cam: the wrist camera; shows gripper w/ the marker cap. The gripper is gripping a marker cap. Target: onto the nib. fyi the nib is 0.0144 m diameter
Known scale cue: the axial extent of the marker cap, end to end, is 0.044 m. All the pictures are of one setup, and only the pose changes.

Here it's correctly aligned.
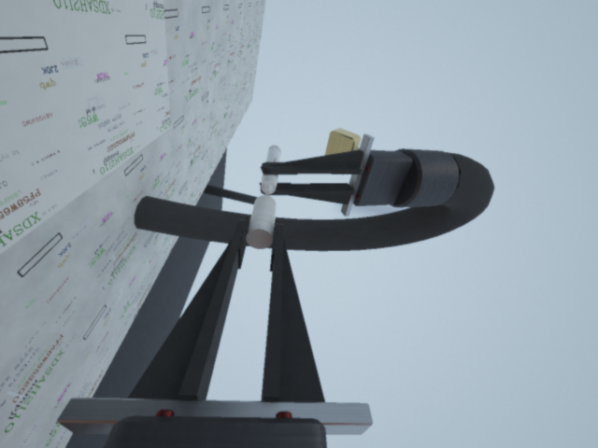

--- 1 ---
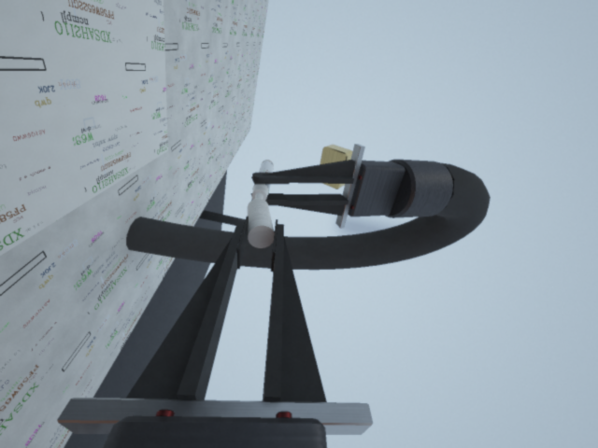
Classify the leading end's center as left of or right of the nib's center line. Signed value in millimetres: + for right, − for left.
1.6
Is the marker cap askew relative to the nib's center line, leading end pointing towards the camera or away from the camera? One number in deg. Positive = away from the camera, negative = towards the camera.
3
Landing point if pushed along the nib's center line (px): [259, 202]
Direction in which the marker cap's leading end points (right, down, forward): [-0.20, -0.48, 0.85]
